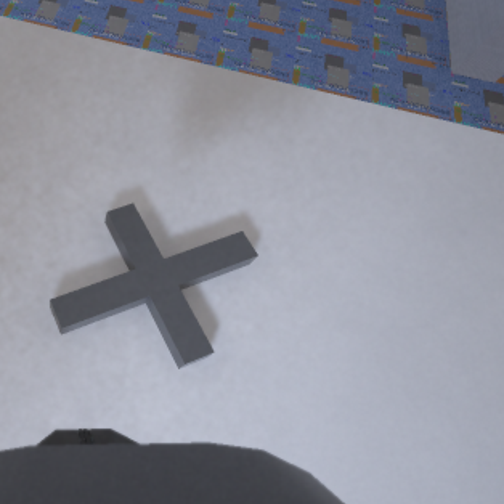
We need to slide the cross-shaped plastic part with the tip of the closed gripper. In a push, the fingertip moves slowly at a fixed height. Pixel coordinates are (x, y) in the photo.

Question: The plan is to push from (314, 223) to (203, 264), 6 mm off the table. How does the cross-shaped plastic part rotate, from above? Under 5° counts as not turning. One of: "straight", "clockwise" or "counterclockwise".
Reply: straight
